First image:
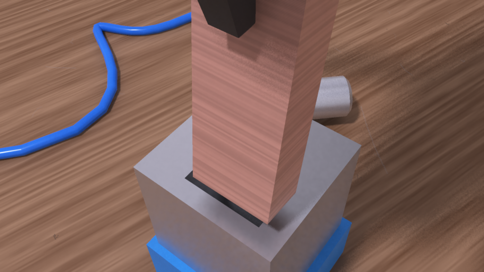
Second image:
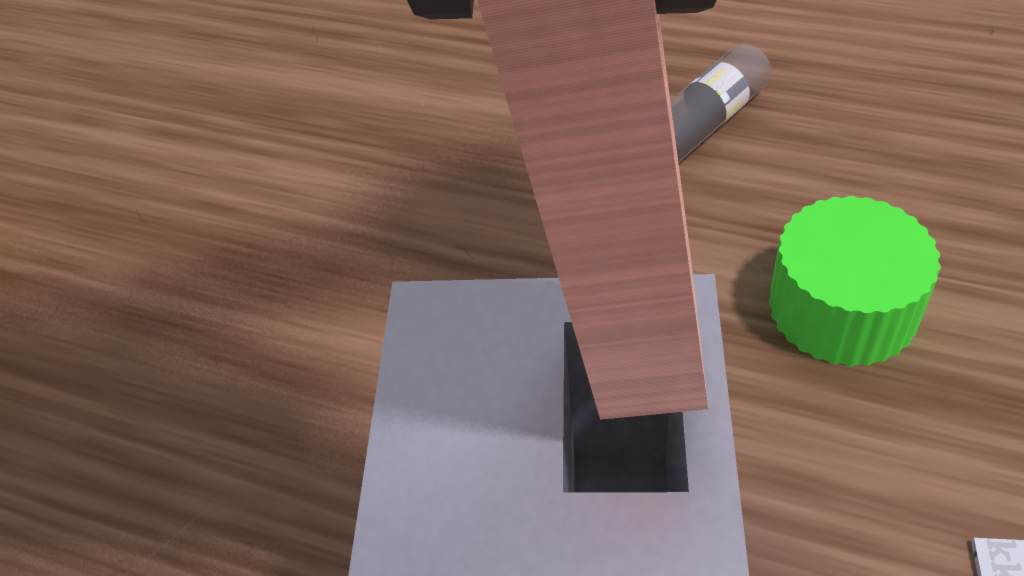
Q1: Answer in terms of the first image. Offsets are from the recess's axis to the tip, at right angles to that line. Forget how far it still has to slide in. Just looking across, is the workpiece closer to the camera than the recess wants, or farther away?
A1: closer

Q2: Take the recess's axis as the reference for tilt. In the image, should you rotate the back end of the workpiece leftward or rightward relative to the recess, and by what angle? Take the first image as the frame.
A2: Leftward, 5°

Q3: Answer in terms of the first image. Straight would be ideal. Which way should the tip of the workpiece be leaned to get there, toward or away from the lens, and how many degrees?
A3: Away from the lens, 6°

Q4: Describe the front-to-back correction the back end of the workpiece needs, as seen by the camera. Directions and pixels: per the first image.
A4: Leaning toward the camera

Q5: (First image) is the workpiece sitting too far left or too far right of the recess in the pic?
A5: too far right

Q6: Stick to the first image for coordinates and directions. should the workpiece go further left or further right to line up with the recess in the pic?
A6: further left

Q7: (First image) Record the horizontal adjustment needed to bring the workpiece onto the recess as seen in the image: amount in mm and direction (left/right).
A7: 2 mm left
